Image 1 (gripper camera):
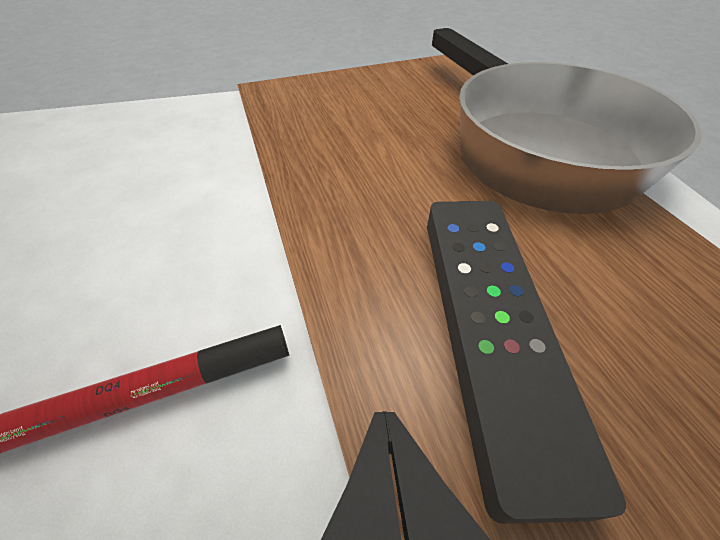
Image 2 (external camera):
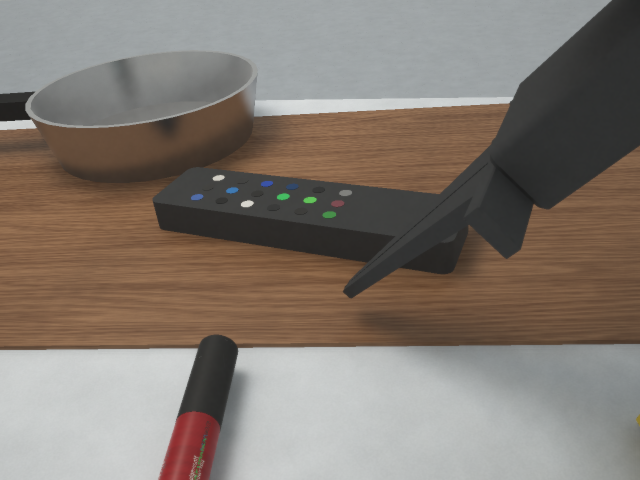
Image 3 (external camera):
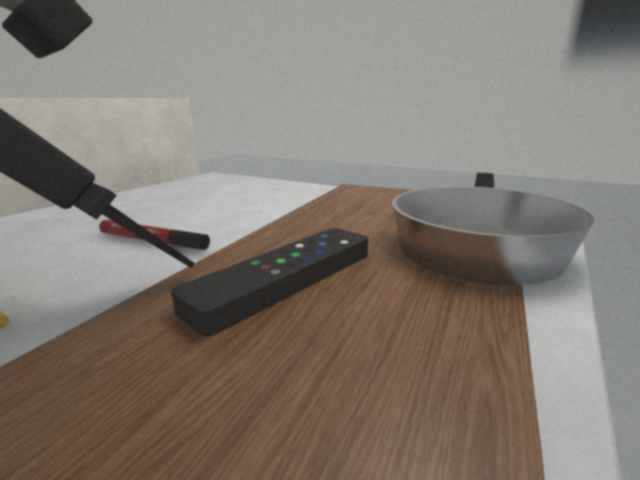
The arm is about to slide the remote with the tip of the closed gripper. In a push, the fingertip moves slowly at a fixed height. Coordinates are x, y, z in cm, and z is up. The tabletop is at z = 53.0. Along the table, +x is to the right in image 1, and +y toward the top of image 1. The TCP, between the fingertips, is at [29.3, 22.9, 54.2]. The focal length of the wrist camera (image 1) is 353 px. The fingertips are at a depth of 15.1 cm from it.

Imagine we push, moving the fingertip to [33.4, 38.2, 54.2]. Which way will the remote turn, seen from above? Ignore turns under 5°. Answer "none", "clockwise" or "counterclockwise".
none

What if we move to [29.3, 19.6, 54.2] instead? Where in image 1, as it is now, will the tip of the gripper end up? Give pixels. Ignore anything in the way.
[388, 510]

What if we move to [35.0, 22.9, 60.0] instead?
[582, 353]
